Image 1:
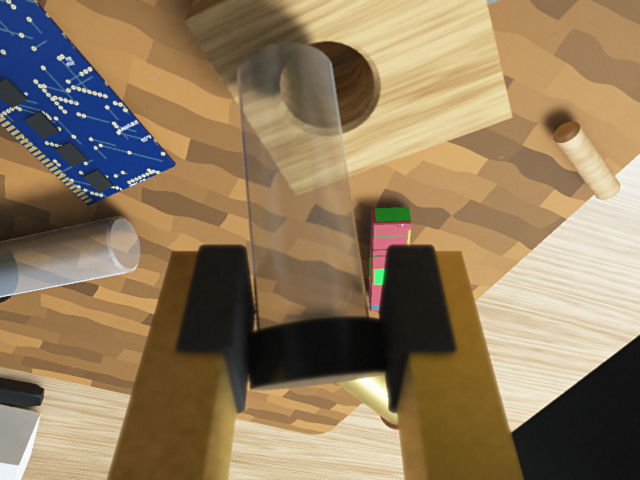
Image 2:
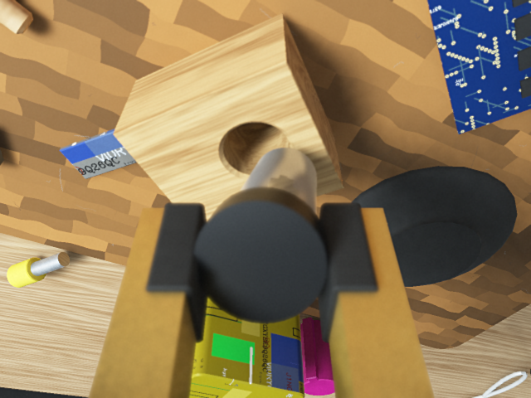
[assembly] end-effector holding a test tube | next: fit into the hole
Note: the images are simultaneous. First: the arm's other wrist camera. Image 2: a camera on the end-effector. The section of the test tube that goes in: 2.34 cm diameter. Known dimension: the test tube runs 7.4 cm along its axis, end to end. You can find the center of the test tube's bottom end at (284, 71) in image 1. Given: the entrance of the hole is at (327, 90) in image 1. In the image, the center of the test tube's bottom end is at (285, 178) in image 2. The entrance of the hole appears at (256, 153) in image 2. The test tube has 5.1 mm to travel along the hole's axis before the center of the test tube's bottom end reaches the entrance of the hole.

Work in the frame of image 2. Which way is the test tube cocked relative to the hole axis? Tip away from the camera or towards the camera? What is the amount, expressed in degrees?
Away, 28°
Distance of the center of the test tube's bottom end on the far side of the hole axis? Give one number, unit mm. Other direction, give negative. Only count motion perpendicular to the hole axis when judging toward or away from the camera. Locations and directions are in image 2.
8.0
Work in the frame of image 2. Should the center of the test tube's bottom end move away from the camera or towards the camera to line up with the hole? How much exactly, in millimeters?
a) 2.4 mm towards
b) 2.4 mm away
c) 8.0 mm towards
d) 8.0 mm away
c
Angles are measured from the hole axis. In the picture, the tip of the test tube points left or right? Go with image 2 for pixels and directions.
right
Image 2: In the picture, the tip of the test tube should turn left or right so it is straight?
left
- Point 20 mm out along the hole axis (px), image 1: (328, 132)
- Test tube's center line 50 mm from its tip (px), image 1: (306, 267)
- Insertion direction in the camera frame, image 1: [0.00, -0.70, 0.71]
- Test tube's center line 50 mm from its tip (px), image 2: (271, 224)
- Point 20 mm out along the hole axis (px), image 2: (255, 190)
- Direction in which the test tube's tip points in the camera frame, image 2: [0.12, -0.29, 0.95]
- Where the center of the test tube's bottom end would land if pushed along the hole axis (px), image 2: (284, 169)
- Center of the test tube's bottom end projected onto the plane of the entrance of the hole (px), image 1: (285, 62)
